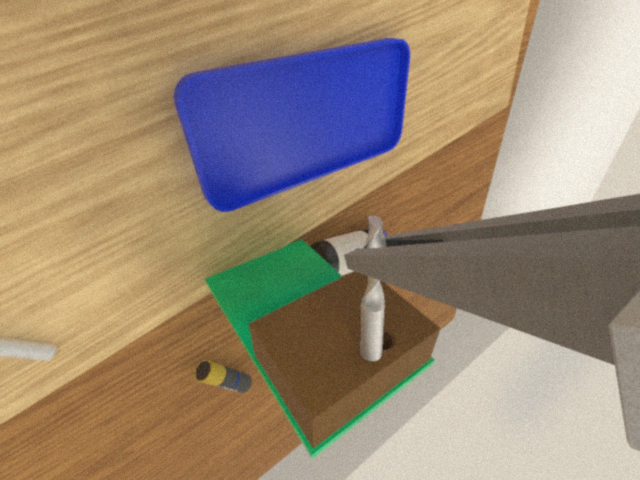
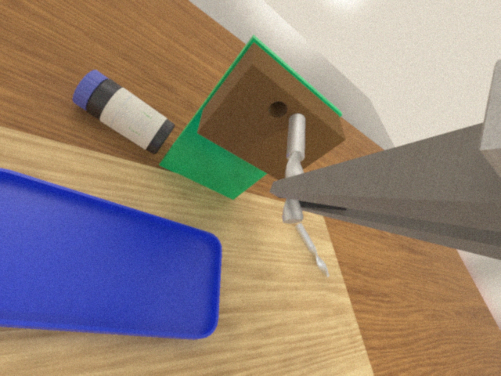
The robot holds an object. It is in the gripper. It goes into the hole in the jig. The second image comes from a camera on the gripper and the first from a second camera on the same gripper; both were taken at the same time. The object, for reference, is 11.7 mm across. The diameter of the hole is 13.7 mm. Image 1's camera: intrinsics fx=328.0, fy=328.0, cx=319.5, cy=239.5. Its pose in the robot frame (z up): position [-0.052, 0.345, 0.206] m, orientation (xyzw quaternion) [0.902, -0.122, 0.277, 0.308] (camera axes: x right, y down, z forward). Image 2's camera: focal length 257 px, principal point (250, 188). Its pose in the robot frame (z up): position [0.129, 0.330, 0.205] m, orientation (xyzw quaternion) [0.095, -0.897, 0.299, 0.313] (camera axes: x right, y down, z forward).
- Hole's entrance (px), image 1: (382, 339)
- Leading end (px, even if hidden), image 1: (371, 354)
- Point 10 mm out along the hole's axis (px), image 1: (384, 328)
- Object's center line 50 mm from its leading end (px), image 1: (373, 283)
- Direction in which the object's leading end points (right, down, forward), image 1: [0.05, 0.87, 0.49]
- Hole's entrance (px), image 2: (278, 110)
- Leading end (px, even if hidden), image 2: (297, 119)
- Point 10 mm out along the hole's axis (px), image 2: (278, 119)
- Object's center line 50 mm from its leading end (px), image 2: (294, 172)
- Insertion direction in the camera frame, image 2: [0.04, -0.78, 0.63]
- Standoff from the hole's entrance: 3 mm
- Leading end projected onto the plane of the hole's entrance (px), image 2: (296, 116)
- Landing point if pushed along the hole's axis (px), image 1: (370, 357)

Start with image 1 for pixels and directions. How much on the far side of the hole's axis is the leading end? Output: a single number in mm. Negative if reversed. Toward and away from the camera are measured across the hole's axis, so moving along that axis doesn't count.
-14

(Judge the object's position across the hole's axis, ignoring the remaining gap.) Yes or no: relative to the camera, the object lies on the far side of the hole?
No

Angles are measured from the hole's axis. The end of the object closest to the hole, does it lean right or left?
It leans right.

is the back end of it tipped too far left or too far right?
left

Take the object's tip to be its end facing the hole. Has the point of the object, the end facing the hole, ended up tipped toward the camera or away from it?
Toward the camera

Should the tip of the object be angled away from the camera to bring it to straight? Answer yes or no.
yes
